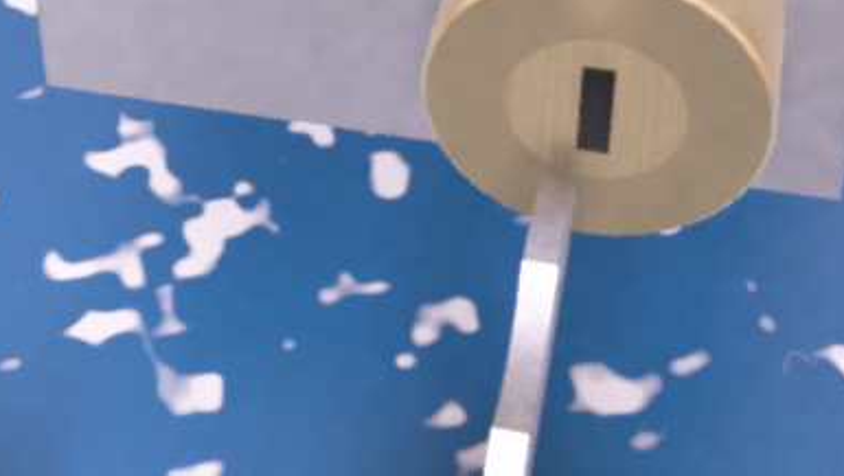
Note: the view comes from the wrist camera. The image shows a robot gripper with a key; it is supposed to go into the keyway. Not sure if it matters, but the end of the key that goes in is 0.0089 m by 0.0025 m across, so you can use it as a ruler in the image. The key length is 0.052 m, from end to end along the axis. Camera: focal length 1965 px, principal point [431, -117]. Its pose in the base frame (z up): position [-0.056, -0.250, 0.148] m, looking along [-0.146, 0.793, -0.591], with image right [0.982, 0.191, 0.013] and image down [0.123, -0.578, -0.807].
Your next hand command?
Tilt the key's rear end 11° toward the camera, pivoting on its leading end. Shift the key 0.0017 m right. Then slide it straight in.
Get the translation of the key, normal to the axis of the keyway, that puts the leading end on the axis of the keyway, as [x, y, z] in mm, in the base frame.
[1.7, 0.0, 0.1]
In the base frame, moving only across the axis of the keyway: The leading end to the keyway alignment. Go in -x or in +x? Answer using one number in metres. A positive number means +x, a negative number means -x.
0.0017
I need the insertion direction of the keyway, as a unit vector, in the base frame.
[0.00, 1.00, 0.00]
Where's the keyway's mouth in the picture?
[595, 110]
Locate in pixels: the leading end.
[558, 188]
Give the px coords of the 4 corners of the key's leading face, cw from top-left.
[542, 176], [575, 181], [574, 201], [542, 196]
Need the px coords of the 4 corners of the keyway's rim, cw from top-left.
[582, 65], [616, 70], [609, 154], [575, 149]
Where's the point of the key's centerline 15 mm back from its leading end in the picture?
[527, 359]
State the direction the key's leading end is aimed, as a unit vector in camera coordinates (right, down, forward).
[0.19, -0.72, 0.67]
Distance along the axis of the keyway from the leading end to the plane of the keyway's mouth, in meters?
0.0093 m
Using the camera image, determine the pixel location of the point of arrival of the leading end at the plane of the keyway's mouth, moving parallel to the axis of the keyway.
[574, 108]
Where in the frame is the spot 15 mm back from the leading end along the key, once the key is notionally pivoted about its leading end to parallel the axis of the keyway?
[529, 336]
